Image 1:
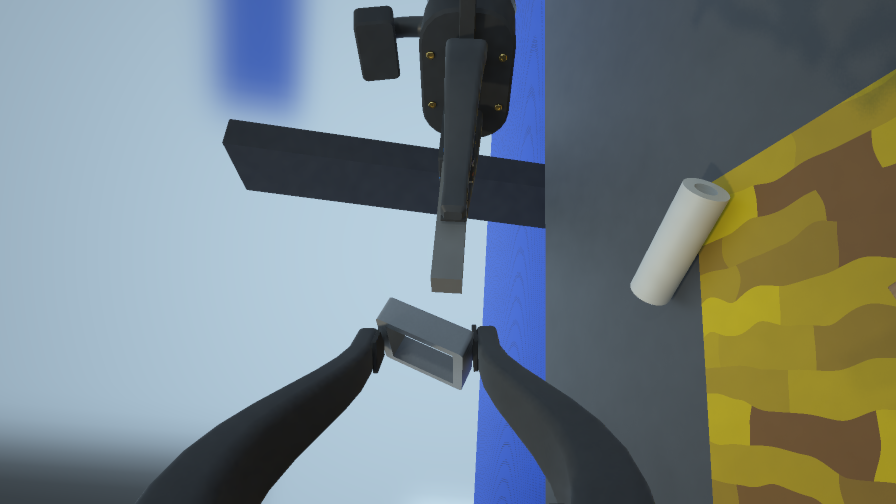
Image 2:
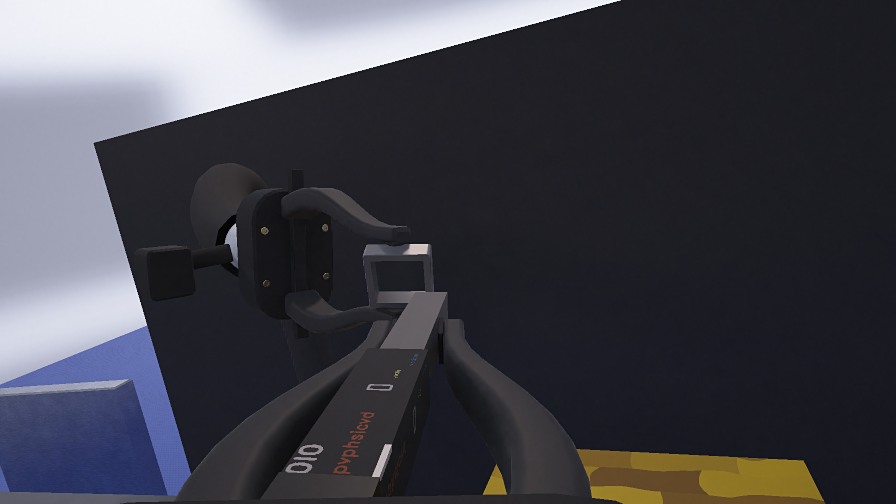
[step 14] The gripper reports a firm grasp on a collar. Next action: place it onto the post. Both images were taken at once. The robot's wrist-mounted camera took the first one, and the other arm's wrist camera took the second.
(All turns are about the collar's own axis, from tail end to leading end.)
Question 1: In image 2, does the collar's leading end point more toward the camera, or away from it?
Toward
